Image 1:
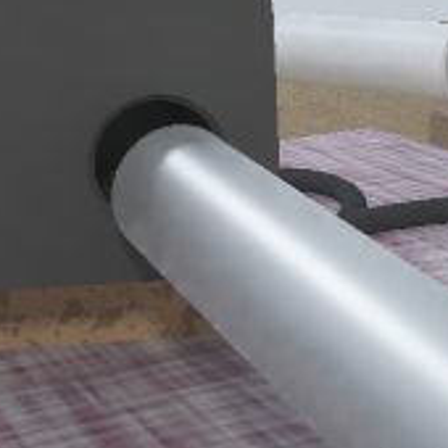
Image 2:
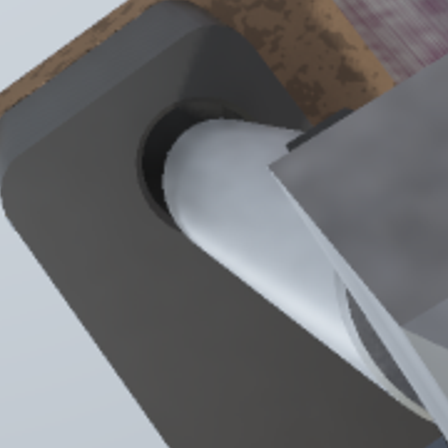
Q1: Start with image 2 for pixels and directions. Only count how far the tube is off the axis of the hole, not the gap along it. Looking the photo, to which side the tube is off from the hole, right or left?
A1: Right
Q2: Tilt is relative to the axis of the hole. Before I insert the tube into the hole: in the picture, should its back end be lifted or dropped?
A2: Dropped
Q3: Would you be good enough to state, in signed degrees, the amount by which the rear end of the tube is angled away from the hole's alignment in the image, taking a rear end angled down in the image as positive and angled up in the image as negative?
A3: -13°
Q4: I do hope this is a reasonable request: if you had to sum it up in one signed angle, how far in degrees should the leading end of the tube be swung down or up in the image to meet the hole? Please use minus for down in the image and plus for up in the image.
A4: +13°
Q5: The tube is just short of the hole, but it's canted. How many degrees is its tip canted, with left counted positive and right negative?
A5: -3°
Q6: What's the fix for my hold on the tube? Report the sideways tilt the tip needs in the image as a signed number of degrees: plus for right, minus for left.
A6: -3°
